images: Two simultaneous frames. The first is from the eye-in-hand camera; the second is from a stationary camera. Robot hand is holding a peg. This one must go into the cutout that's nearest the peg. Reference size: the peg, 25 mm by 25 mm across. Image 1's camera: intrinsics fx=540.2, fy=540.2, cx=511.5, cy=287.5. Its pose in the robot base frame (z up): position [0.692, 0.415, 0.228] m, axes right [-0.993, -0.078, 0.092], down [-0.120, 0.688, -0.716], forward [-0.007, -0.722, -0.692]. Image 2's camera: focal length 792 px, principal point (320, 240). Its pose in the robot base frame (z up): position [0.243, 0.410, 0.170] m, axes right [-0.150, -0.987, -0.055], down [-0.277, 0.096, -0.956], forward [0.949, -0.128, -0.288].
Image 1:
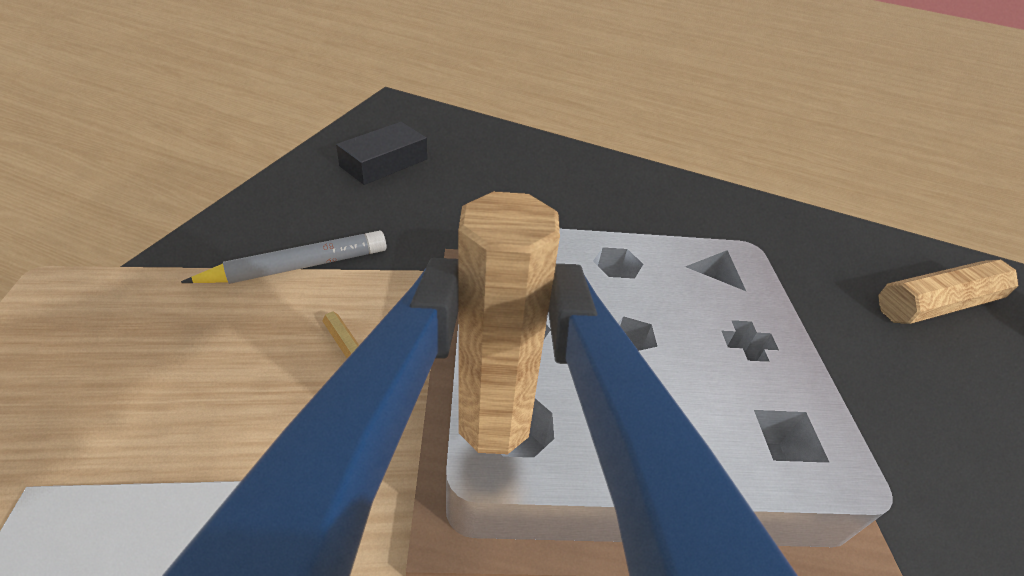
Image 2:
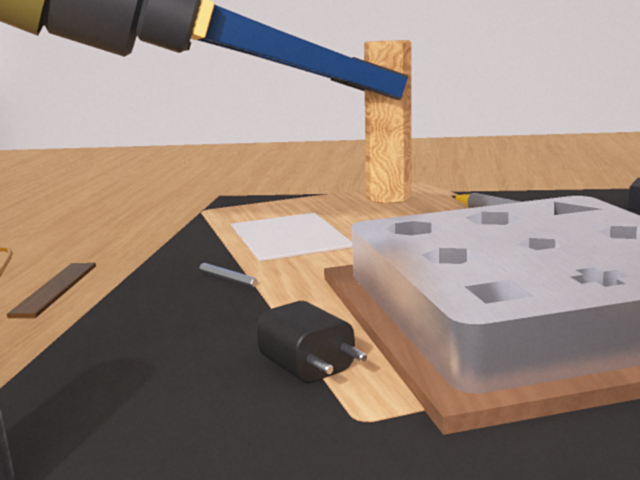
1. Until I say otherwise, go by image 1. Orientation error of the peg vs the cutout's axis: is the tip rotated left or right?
Right
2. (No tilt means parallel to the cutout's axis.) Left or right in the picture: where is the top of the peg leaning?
Left
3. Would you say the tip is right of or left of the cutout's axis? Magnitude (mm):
9.0 mm left
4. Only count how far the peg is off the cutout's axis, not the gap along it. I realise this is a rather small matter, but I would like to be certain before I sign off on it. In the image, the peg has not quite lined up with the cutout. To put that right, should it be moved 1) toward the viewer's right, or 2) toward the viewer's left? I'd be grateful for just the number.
1
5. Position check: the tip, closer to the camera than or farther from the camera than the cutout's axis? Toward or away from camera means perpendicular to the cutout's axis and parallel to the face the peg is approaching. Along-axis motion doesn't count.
Closer
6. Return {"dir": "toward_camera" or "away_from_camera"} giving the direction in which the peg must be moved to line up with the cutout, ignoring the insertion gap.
{"dir": "away_from_camera"}
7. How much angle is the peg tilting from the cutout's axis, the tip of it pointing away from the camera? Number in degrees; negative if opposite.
-2
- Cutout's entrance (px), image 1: (518, 424)
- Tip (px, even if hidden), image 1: (494, 424)
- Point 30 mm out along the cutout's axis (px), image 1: (526, 379)
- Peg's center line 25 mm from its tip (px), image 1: (497, 382)
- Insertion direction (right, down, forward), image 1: [-0.09, 0.72, 0.69]
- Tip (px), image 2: (388, 199)
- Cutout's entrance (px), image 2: (412, 228)
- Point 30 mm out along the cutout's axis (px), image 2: (411, 178)
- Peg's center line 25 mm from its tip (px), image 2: (388, 157)
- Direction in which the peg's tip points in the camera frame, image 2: [0.03, 0.97, 0.26]
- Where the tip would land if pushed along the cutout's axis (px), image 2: (389, 225)
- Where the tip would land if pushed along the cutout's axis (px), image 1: (491, 447)
